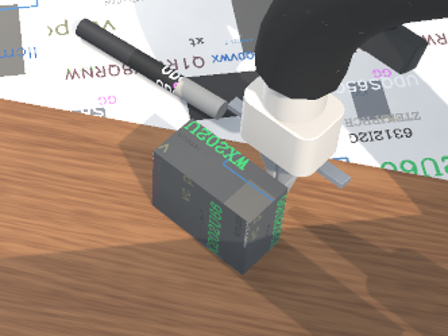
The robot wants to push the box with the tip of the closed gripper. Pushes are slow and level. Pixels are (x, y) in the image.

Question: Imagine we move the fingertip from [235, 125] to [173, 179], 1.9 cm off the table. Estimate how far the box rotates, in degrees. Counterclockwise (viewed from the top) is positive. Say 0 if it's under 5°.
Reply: 33
